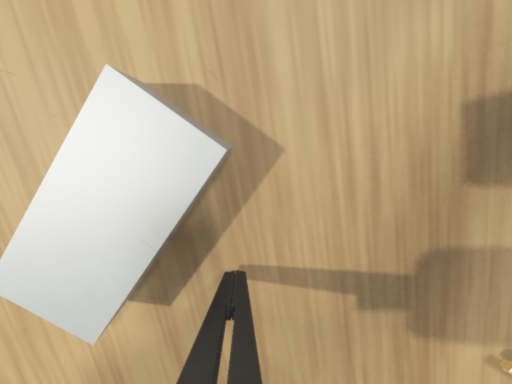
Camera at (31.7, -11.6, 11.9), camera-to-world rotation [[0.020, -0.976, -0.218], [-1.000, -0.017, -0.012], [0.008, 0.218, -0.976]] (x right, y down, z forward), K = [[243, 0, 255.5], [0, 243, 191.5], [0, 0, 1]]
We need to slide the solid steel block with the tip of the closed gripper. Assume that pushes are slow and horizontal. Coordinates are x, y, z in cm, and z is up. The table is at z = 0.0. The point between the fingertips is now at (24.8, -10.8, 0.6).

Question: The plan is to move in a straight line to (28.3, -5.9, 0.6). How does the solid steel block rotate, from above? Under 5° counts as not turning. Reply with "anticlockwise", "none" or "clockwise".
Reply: none

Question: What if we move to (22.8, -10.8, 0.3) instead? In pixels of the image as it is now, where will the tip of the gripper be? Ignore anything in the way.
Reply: (236, 305)
